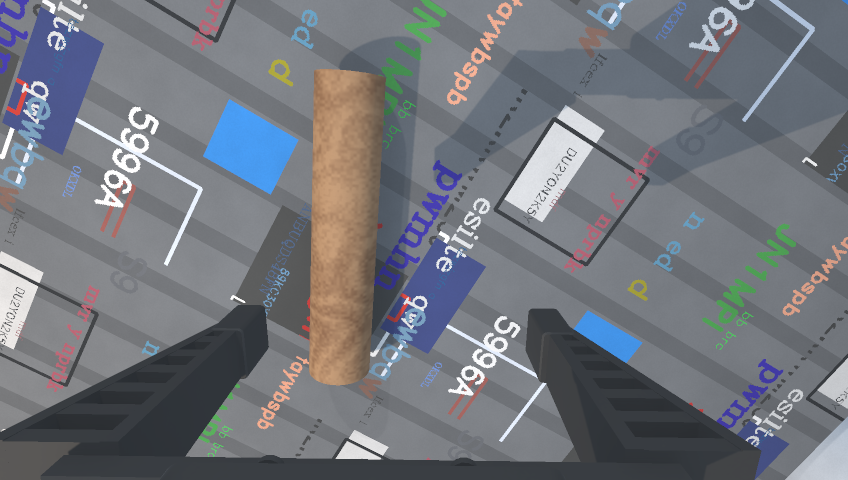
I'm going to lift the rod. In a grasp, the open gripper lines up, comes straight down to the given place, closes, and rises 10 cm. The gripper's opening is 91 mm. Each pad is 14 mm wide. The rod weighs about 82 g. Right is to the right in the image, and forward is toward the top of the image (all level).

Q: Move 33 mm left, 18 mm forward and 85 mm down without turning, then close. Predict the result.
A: It's held firmly, and lifts cleanly.

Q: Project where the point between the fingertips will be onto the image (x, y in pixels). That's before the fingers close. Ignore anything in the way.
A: (345, 226)

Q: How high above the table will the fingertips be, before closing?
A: 9 mm

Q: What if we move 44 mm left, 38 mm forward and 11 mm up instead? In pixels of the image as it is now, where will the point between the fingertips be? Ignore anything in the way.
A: (247, 229)

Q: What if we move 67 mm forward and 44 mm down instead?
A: (401, 131)
